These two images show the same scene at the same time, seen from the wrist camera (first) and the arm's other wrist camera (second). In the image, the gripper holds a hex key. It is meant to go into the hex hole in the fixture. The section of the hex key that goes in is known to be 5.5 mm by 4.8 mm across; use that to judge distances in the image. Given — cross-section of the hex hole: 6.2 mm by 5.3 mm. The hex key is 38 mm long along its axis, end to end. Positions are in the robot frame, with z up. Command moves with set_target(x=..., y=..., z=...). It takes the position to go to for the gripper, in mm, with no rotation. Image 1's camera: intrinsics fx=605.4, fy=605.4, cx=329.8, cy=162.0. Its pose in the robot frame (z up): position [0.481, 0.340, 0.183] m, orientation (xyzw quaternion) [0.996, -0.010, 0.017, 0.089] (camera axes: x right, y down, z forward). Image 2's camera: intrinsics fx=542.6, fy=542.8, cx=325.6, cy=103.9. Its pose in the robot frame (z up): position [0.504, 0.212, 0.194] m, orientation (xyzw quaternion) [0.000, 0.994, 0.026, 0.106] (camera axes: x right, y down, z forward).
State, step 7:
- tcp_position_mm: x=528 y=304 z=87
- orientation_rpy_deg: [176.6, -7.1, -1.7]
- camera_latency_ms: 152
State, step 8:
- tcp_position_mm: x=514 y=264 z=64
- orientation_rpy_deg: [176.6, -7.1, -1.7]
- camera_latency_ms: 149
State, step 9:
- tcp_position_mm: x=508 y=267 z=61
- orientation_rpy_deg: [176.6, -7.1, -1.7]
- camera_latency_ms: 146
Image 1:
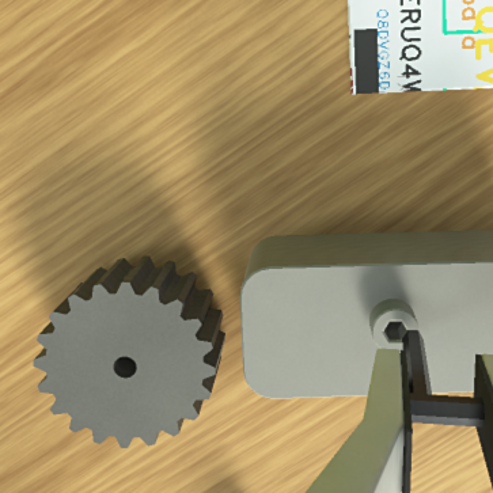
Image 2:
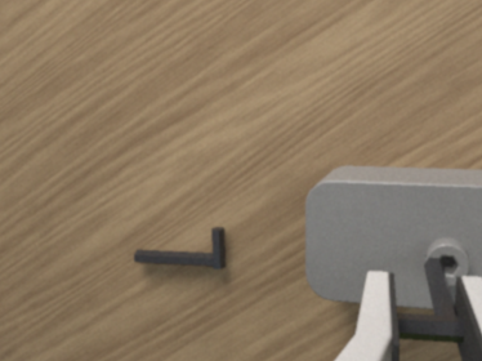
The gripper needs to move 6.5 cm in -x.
set_target(x=443, y=267, z=61)
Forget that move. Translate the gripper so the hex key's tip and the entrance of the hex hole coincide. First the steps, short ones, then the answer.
Now at x=508 y=267 z=61
Move by x=-4 y=1 z=-3
x: 508 - 4 = 504
y: 267 + 1 = 268
z: 61 - 3 = 58
Answer: set_target(x=504, y=268, z=58)
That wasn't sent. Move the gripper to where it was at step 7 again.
set_target(x=528, y=304, z=87)
